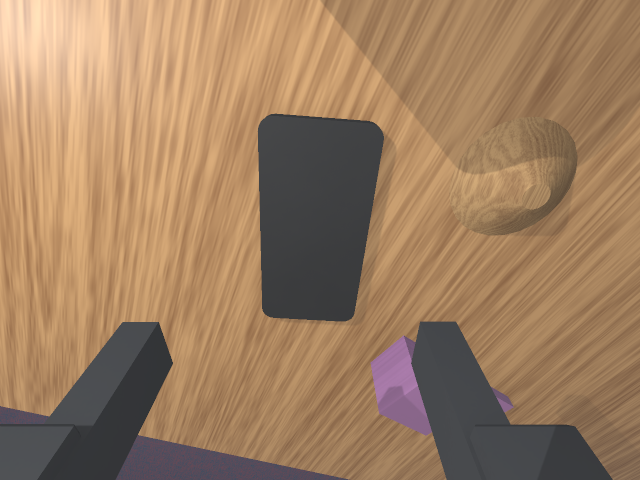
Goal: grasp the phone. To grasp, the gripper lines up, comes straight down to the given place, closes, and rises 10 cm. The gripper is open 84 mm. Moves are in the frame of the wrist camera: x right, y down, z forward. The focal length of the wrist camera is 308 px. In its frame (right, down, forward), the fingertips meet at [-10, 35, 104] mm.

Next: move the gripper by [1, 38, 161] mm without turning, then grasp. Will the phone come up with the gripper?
No.

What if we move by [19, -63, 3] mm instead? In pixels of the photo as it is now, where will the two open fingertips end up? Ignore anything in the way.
[226, 158] and [468, 158]

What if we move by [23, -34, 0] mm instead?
[235, 241] and [484, 241]
